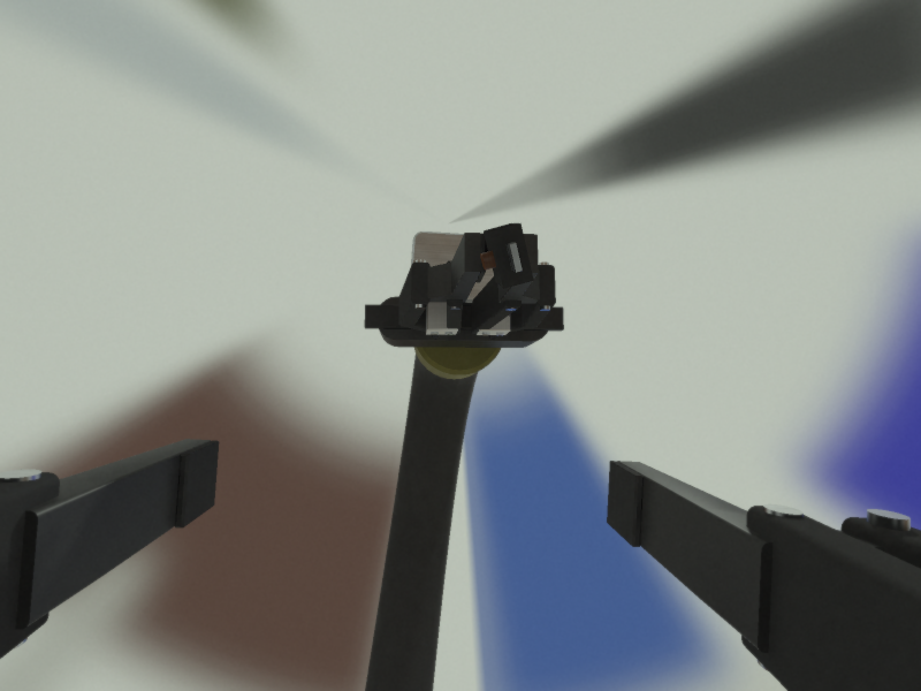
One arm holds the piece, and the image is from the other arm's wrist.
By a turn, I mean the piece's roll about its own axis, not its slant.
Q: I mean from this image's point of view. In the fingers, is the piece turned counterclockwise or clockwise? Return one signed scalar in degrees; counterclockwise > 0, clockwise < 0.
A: +16
